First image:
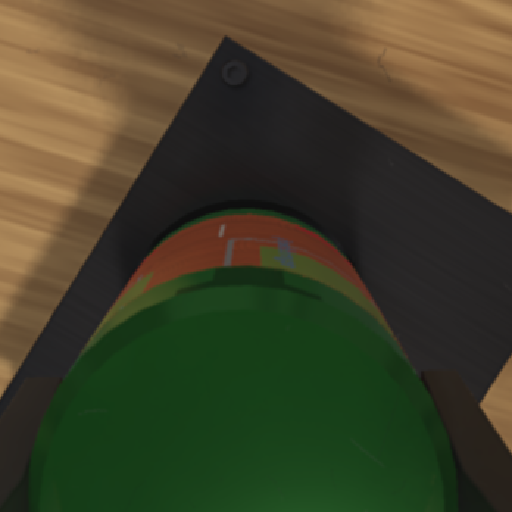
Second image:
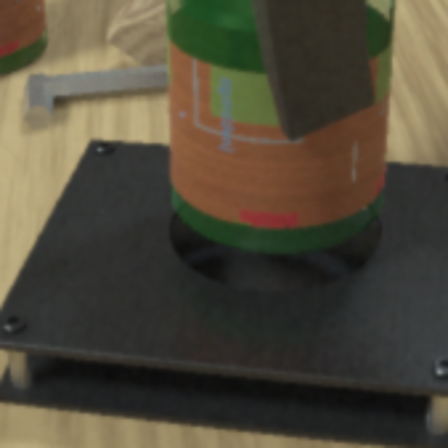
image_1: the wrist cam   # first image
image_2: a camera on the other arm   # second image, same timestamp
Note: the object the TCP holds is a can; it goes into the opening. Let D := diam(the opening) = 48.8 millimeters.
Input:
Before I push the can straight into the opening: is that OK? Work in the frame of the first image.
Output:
Yes. It's lined up and straight, so push it straight in.
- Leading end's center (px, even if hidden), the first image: [246, 332]
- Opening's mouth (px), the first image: [245, 320]
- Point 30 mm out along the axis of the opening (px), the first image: [247, 393]
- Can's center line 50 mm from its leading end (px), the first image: [241, 493]
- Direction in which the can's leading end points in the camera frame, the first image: [0.01, -0.01, 1.00]
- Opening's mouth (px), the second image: [275, 226]
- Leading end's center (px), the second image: [277, 200]
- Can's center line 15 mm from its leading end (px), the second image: [278, 142]
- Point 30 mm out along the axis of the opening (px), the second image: [274, 112]
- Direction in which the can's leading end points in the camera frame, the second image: [0.01, 0.81, 0.59]
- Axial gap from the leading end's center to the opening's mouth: 7 mm
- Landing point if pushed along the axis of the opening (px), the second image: [277, 226]
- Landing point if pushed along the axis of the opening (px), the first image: [245, 318]
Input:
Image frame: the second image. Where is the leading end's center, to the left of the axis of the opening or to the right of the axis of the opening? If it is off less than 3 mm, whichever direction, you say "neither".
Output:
neither
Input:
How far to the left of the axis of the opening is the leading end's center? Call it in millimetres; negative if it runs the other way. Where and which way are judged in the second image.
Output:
0
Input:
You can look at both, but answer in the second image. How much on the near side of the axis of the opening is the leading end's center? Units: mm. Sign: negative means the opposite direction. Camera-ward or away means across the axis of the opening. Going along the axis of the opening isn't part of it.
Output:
0
